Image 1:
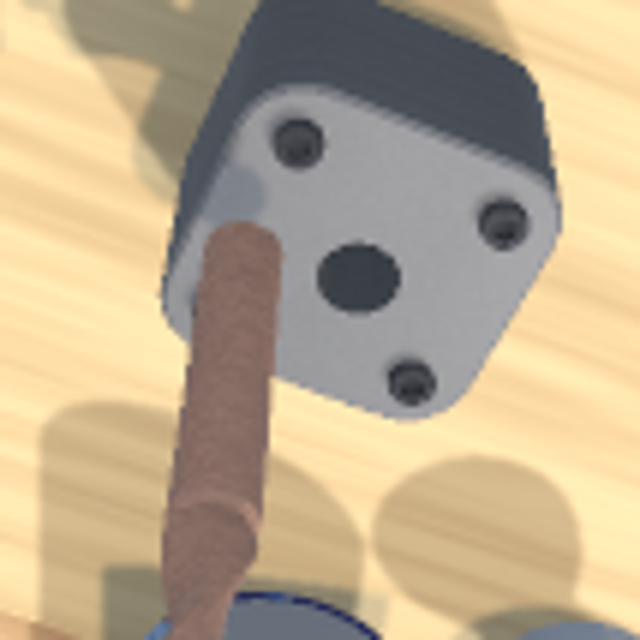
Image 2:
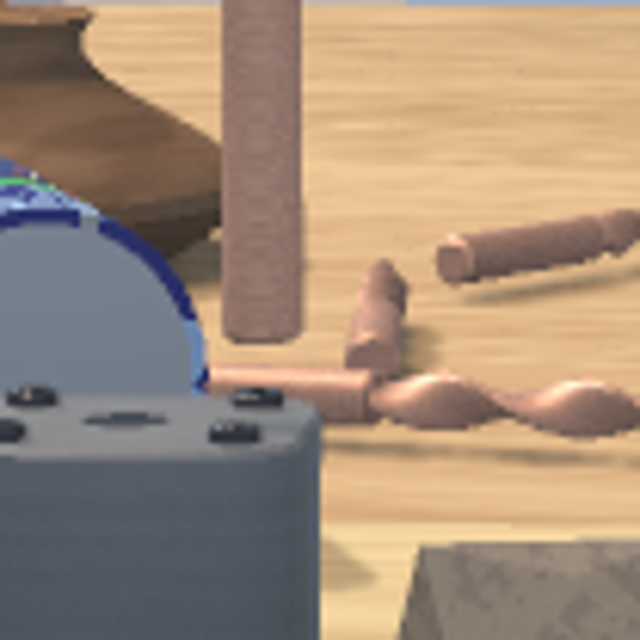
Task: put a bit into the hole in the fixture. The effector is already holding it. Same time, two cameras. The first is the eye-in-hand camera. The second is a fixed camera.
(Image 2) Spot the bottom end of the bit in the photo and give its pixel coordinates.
(262, 341)
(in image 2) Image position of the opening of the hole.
(126, 420)
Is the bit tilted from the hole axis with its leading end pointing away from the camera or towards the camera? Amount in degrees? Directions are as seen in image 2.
Towards, 1.9°
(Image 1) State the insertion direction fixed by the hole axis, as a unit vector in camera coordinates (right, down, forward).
[0.12, -0.53, 0.84]
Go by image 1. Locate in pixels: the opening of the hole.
(358, 279)
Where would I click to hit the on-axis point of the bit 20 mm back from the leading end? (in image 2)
(261, 89)
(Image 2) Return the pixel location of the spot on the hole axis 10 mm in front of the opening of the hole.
(125, 298)
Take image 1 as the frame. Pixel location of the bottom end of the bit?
(243, 250)
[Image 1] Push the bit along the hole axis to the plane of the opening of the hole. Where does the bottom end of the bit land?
(248, 206)
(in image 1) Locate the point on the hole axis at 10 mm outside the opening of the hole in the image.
(357, 345)
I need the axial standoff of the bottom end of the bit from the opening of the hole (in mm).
7.0 mm
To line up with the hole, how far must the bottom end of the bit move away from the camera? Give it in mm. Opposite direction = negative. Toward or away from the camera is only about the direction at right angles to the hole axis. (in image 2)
4.2
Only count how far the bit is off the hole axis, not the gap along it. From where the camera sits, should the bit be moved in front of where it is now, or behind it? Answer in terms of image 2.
behind
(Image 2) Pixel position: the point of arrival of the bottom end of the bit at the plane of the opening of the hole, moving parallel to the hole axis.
(262, 426)
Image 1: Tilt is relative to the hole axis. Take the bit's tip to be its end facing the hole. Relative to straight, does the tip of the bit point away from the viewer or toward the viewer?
toward
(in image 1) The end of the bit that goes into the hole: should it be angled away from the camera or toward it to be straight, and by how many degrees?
Away from the camera, 2.0°
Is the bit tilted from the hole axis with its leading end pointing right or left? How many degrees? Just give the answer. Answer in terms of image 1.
Left, 0.2°
